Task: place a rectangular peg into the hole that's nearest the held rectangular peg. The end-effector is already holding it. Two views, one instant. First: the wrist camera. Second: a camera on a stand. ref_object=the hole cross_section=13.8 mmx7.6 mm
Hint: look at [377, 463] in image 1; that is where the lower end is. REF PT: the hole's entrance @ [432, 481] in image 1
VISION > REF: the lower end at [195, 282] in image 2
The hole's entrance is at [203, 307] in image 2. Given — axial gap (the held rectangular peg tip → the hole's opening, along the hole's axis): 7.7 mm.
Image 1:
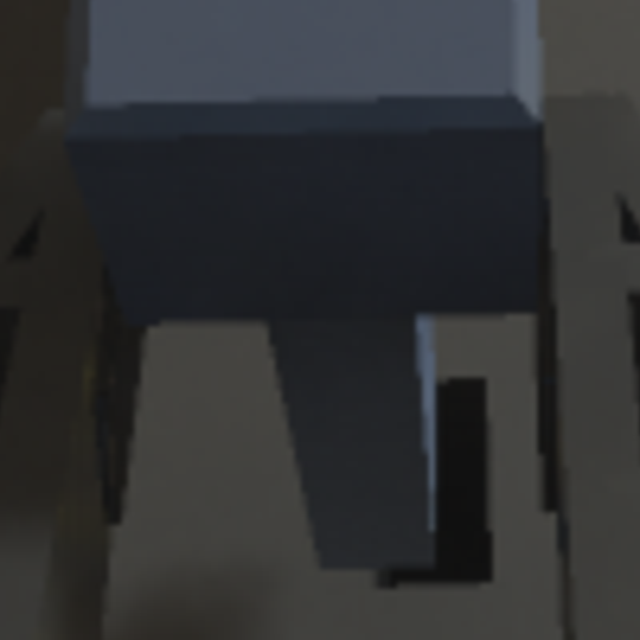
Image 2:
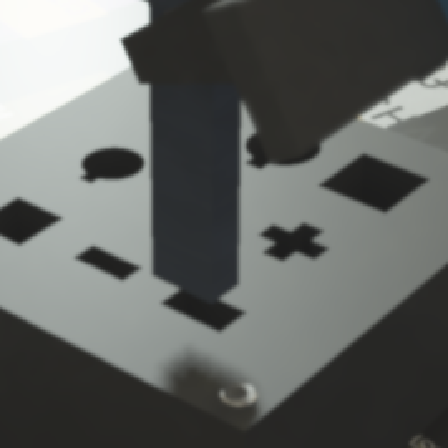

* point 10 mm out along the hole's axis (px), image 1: [428, 438]
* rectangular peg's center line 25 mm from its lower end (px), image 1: [361, 341]
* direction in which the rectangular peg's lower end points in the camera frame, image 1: [-0.02, 0.49, 0.87]
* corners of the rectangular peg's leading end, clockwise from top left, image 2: [155, 277], [179, 261], [234, 287], [211, 304]
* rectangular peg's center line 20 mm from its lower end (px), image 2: [195, 184]
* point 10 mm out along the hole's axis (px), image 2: [203, 261]
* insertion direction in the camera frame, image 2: [-0.02, 0.87, 0.49]
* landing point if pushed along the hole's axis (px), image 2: [195, 318]
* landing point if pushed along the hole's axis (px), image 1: [382, 496]

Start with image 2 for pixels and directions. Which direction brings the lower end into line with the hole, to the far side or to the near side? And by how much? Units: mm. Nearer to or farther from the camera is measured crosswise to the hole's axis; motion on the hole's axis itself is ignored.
3.1 mm to the far side

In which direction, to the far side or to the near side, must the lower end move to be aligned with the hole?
far side

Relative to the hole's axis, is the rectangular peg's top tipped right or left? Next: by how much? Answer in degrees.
0°

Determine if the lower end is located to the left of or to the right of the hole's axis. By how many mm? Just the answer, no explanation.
1.4 mm left

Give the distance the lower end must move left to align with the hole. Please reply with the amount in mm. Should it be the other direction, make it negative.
-1.4

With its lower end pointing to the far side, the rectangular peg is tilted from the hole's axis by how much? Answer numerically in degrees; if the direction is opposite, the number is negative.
0

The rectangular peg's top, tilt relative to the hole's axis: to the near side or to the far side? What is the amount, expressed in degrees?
0°
